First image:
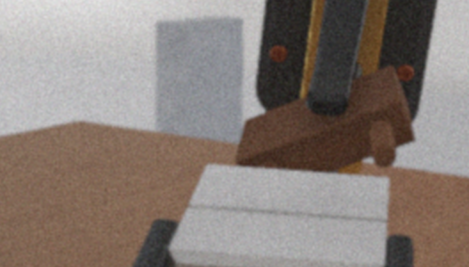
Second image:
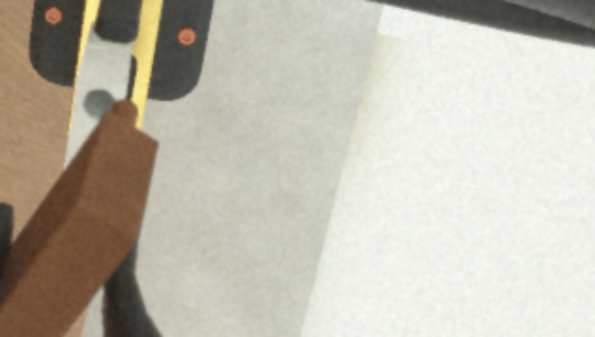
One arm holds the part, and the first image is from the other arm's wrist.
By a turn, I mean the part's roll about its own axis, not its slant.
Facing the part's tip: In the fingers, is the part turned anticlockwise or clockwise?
Anticlockwise

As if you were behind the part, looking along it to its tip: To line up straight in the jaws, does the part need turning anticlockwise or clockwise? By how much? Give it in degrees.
28.8° anticlockwise

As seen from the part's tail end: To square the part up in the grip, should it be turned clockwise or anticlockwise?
Anticlockwise
